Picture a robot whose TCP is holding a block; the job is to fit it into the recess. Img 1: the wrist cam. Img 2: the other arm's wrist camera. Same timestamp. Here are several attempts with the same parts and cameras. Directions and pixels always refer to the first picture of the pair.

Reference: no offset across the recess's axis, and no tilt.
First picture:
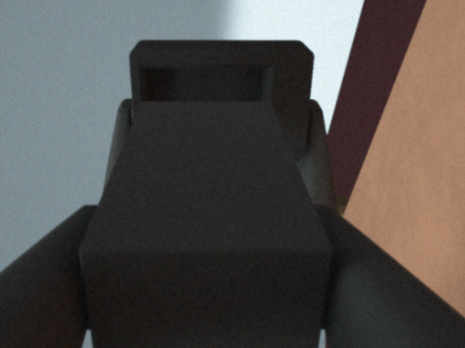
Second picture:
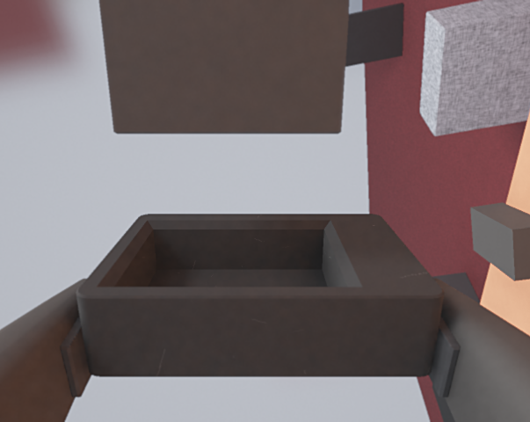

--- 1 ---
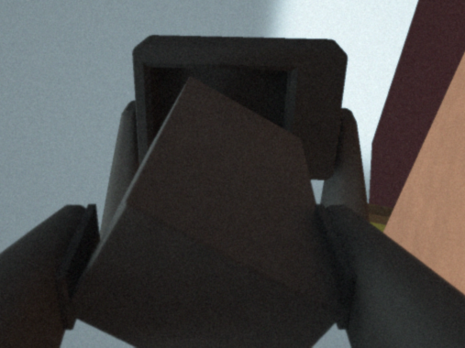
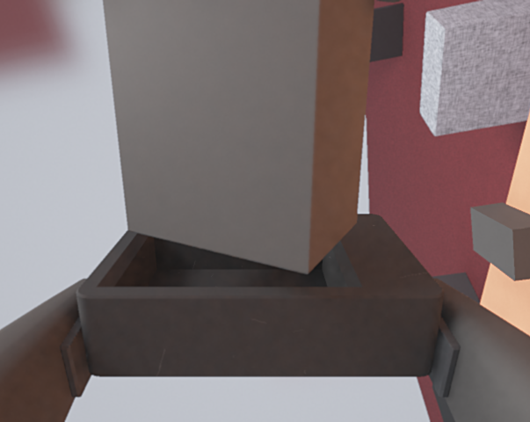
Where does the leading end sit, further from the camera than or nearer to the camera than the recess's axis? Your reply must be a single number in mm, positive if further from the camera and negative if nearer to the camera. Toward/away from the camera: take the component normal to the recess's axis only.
5
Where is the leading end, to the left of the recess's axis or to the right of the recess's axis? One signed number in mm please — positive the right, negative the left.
3
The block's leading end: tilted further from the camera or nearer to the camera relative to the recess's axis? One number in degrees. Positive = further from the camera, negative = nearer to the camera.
0
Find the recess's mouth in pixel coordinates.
(218,118)

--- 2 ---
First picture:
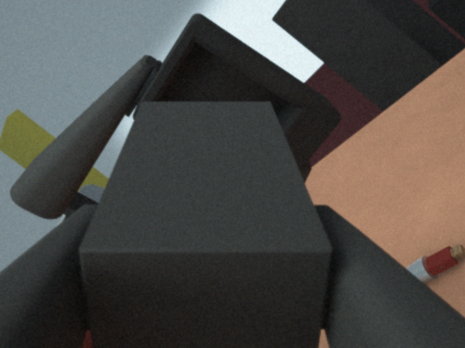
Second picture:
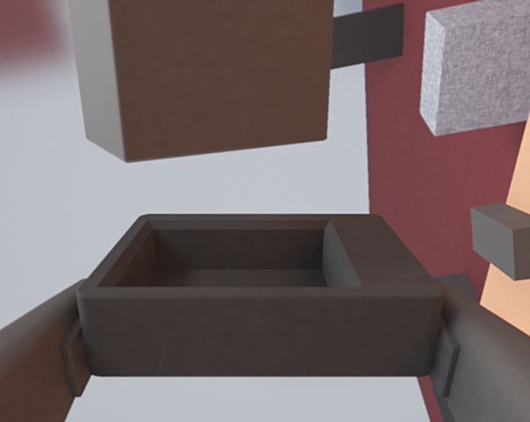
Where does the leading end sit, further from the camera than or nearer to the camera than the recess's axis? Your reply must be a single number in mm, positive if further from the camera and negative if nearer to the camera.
0
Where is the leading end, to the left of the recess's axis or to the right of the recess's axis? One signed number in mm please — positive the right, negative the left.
-7
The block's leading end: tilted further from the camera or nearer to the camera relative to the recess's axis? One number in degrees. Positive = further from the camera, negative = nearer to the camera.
0
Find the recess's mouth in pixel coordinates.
(222,112)
